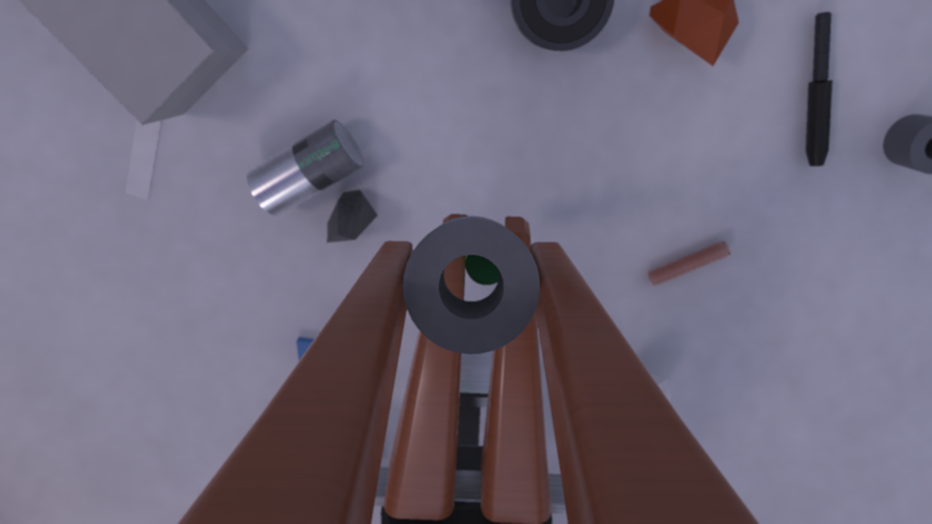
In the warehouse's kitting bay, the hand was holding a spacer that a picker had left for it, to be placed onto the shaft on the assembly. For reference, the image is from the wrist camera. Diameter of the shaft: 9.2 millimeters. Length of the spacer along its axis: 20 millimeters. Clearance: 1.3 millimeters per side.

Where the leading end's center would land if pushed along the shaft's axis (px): (471, 273)

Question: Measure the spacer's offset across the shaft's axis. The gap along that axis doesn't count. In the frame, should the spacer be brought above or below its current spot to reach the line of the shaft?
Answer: Above
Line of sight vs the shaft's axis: 6°
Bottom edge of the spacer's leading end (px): (471, 330)
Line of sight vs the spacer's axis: 7°
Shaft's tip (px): (486, 264)
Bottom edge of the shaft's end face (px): (486, 285)
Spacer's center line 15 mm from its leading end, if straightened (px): (471, 283)
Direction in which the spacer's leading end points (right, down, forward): [0.01, -0.10, 1.00]

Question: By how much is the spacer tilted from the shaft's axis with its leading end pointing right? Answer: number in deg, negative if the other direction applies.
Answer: 0
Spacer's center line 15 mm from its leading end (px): (471, 283)
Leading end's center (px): (471, 273)
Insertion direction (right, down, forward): [0.01, -0.10, 1.00]
